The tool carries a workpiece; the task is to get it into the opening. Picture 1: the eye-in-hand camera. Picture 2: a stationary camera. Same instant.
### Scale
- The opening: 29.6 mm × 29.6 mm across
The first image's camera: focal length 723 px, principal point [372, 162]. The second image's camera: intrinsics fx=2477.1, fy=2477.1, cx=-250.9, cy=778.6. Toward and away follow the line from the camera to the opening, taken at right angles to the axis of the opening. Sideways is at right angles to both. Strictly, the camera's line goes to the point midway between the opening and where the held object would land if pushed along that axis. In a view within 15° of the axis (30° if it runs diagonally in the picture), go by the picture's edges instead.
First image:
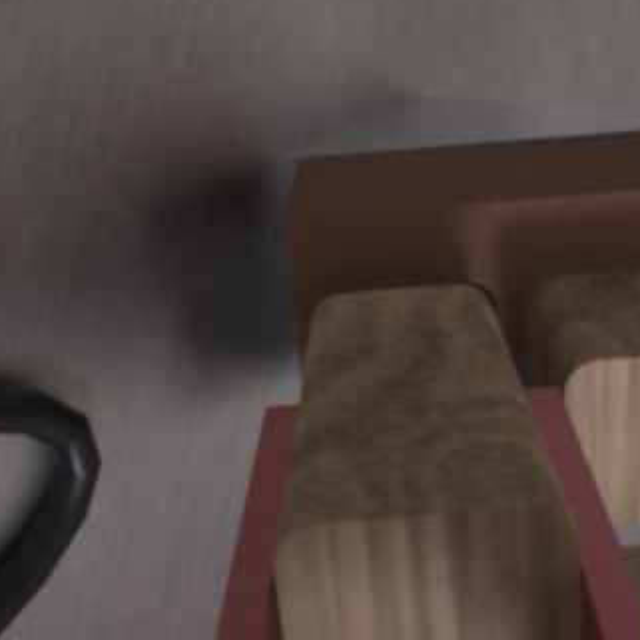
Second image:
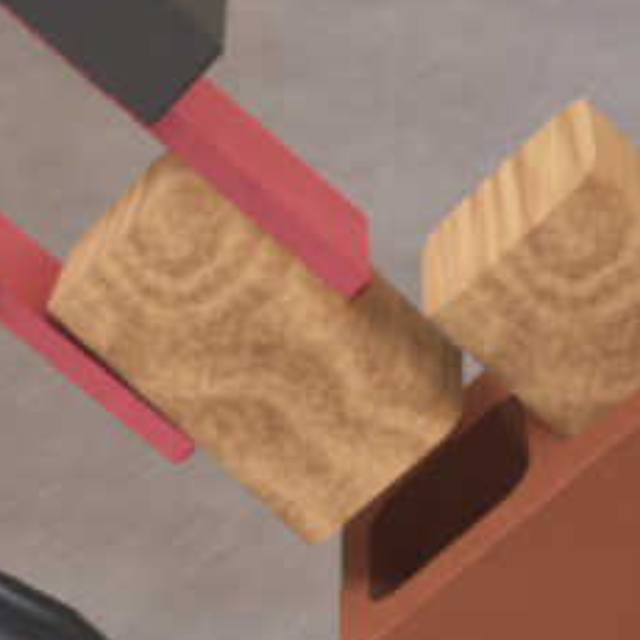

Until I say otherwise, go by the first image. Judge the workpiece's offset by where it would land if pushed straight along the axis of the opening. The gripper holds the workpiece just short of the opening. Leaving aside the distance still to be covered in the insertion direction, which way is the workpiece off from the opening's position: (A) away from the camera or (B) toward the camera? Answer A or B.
B
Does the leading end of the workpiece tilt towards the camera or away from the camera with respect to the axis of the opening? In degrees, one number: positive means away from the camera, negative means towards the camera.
+3.0
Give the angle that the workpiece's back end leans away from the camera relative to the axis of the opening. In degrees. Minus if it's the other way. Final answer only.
-3.0
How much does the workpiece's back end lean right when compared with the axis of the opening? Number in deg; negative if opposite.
+0.7
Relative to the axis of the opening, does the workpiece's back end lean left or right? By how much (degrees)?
Right, 0.7°
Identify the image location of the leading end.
[405, 370]
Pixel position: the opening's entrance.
[415, 360]
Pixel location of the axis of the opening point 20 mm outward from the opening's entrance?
[423, 433]
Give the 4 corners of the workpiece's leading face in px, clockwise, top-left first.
[308, 296], [489, 282], [497, 440], [326, 453]
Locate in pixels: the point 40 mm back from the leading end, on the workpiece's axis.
[425, 558]
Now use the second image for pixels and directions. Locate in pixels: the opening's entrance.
[446, 496]
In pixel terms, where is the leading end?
[385, 447]
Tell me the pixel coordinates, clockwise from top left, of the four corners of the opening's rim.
[369, 514], [521, 381], [532, 477], [368, 614]
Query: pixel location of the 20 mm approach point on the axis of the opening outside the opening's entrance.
[343, 408]
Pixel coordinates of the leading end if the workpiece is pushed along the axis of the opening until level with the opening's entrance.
[434, 490]
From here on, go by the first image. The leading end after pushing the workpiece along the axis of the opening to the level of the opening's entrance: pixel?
[403, 338]
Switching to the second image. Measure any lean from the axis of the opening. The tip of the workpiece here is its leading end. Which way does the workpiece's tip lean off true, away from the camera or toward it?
Toward
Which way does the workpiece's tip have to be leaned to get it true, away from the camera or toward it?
Away
